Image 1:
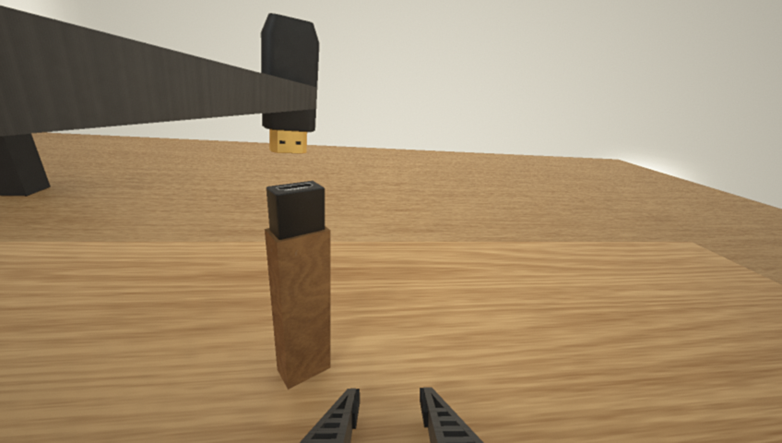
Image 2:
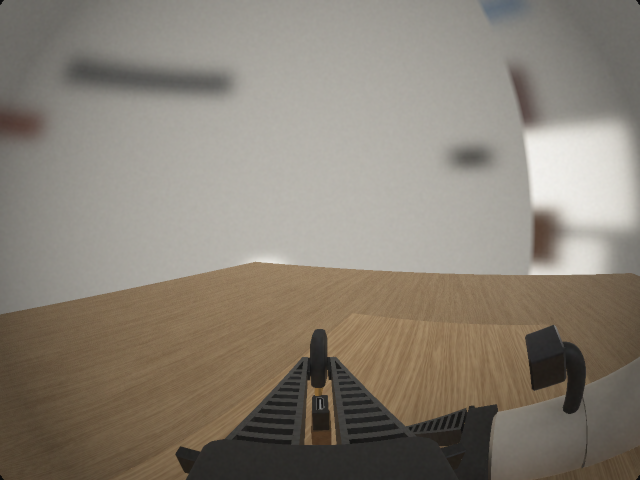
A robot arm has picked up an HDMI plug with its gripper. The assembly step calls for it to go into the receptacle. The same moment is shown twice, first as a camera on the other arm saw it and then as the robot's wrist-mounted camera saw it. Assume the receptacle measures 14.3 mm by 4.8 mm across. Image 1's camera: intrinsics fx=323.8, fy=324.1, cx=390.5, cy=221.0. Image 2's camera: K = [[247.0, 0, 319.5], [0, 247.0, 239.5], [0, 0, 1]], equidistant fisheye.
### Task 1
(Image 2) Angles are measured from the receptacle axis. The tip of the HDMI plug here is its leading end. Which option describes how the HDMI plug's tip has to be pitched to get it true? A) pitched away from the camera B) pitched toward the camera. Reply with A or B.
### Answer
A
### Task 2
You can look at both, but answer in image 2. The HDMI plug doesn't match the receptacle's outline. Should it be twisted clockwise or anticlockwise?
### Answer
anticlockwise
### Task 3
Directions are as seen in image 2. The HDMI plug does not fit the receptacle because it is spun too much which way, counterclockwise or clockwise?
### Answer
clockwise
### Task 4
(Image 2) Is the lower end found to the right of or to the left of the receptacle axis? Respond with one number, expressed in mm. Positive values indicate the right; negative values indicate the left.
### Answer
0.0
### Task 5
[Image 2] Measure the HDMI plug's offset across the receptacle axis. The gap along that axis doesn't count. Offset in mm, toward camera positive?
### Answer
2.3 mm
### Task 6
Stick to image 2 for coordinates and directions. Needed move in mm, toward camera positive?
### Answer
-2.3 mm
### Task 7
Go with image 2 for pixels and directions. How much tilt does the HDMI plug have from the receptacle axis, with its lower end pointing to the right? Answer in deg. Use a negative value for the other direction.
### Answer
-1
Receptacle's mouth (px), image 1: (295, 186)
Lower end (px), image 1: (288, 152)
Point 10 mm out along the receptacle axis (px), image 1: (294, 163)
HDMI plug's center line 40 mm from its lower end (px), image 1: (291, 39)
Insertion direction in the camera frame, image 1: [-0.07, 0.91, 0.40]
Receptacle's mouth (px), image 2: (320, 403)
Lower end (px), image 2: (319, 390)
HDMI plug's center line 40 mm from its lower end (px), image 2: (318, 342)
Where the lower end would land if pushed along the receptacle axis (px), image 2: (320, 405)
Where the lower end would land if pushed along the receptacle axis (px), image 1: (290, 187)
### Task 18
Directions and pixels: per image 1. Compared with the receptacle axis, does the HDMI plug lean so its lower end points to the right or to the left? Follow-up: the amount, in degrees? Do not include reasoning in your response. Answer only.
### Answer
Left, 4 deg
